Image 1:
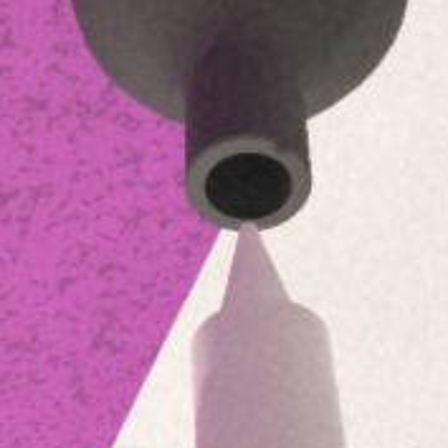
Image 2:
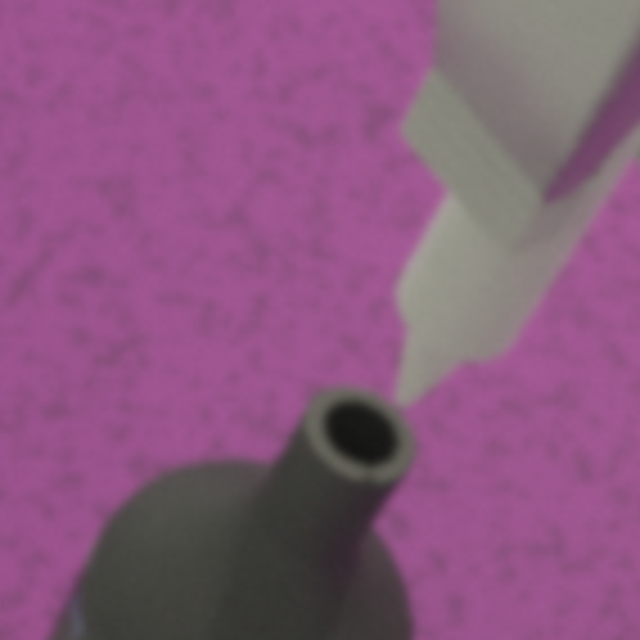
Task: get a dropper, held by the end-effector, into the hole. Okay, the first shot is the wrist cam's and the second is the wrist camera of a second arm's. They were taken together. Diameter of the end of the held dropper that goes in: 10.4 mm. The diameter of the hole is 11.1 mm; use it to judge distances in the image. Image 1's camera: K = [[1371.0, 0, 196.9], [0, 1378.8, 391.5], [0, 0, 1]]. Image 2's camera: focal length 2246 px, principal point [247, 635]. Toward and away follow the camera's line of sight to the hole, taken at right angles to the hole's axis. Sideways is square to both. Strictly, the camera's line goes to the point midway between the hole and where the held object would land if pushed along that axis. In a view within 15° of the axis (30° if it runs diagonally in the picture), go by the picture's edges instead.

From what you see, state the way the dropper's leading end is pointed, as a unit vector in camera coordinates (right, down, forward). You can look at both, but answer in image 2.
[-0.29, 0.49, 0.82]

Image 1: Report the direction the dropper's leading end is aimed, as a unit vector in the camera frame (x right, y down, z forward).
[-0.05, -0.76, 0.65]

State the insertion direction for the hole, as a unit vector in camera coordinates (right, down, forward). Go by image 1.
[0.00, -0.76, 0.65]

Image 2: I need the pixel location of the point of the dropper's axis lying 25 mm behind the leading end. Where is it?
[475, 279]

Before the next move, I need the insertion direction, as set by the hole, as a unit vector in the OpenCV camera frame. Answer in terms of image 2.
[-0.32, 0.51, 0.80]

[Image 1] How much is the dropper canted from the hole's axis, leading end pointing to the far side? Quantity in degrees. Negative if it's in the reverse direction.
0

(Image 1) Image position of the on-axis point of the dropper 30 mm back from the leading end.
[268, 424]

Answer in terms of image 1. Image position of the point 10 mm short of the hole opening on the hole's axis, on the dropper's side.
[250, 242]

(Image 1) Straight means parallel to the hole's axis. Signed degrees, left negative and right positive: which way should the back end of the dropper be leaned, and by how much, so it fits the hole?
-3°

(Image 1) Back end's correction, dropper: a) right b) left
b

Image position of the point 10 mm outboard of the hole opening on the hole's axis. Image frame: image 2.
[389, 387]

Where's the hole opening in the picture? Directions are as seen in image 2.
[361, 433]

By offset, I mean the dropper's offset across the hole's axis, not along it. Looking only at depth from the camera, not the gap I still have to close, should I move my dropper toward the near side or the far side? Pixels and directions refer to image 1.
Toward the far side.

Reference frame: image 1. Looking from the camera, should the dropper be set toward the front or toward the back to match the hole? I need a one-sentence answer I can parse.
It should be set toward the back.

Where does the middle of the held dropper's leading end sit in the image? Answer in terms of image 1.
[248, 229]

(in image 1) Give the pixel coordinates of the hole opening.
[248, 186]

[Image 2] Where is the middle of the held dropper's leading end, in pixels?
[403, 399]

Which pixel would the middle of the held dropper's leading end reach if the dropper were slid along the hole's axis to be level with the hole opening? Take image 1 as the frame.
[245, 172]

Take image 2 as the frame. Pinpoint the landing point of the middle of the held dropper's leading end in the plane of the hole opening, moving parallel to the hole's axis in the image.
[374, 445]

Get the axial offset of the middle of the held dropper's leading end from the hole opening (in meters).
0.010 m

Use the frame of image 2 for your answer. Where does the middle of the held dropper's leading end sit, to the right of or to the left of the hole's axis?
right

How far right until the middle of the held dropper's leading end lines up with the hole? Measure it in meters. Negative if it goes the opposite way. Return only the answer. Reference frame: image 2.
-0.002
